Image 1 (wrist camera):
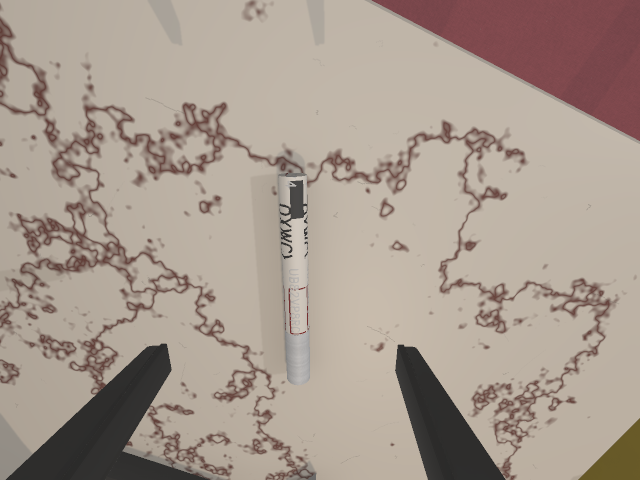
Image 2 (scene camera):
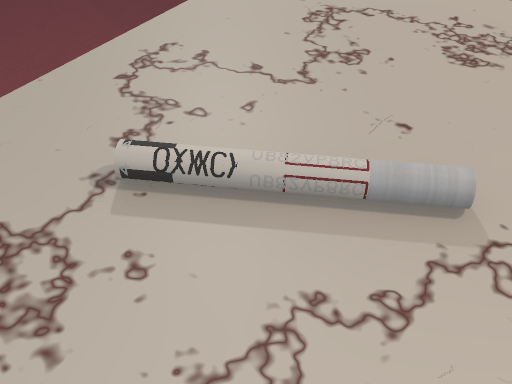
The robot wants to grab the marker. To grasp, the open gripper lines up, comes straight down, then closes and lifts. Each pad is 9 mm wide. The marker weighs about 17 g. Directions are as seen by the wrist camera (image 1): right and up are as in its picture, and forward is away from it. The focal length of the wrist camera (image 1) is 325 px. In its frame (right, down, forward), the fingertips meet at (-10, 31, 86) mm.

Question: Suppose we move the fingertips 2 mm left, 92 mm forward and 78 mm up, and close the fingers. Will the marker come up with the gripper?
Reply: No
